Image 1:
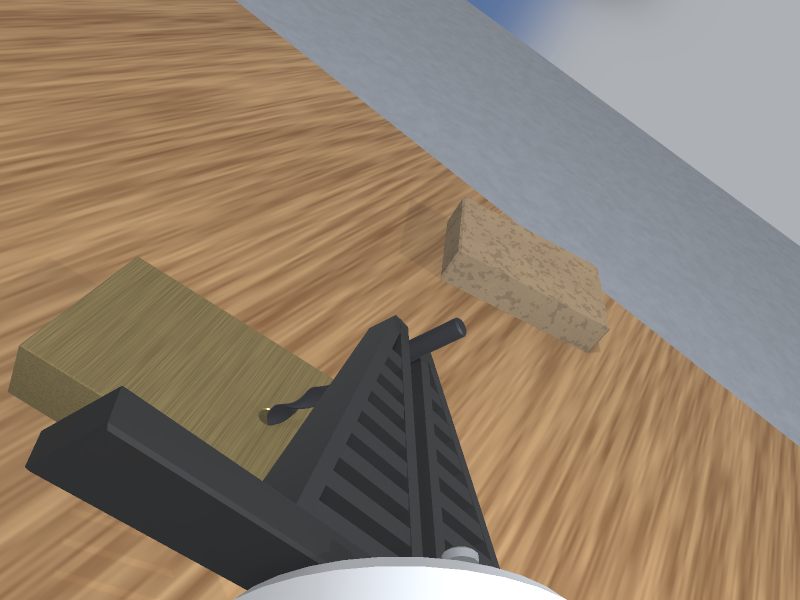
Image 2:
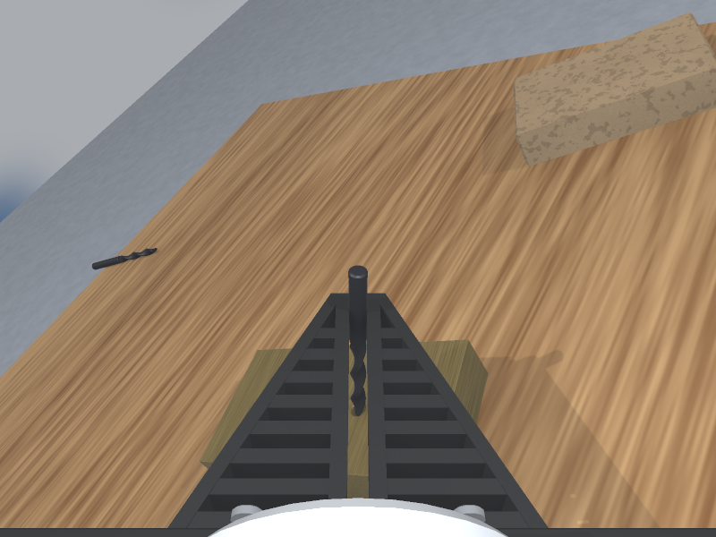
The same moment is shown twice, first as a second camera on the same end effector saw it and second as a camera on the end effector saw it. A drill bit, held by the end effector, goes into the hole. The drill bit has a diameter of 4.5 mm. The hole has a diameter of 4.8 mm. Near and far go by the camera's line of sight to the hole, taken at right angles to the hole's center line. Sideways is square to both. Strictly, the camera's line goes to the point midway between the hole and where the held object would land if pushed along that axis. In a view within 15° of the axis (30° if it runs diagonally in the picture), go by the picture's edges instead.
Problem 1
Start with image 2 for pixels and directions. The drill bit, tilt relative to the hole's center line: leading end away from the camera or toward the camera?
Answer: Away
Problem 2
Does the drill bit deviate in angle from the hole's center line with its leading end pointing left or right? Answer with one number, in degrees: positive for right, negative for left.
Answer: -22
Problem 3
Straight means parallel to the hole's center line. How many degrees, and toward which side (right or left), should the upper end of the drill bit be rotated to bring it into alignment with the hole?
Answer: 22° to the left
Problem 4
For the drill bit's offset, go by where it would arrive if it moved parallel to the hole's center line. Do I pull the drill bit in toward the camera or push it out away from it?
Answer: Push it out away from the camera, 0.8 mm.
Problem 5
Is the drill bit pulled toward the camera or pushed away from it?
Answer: pulled
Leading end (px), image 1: (269, 417)
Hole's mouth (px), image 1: (268, 416)
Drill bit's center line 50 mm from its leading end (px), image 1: (443, 335)
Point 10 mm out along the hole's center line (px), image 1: (283, 391)
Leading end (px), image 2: (357, 409)
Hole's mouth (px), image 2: (358, 408)
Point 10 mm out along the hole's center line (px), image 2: (342, 389)
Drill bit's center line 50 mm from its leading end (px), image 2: (357, 285)
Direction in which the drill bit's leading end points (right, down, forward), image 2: [0.00, 0.74, 0.67]
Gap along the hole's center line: 0.6 mm
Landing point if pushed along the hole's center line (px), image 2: (359, 410)
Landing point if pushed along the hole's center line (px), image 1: (268, 419)
